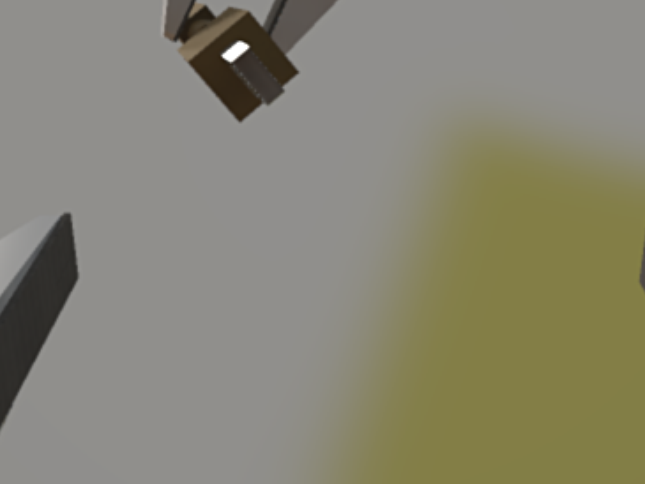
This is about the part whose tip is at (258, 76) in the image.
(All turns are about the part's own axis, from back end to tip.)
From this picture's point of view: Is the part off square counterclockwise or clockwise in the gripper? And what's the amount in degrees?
Clockwise, 25°
